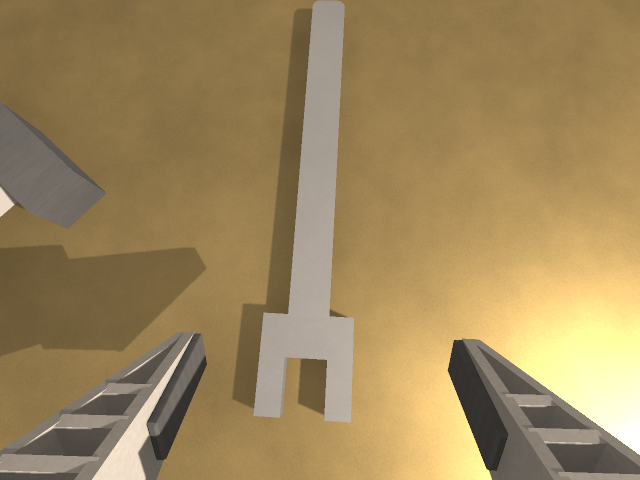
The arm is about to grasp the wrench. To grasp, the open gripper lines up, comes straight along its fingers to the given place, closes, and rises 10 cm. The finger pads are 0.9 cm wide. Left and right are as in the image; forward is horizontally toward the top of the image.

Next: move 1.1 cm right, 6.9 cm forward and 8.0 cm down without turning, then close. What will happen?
It's held firmly, and lifts cleanly.

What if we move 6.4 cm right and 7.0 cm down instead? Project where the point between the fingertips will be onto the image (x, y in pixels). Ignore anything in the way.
(481, 346)

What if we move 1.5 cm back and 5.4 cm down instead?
(326, 391)

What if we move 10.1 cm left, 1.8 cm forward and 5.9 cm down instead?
(79, 301)

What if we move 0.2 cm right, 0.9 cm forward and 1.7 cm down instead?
(334, 317)
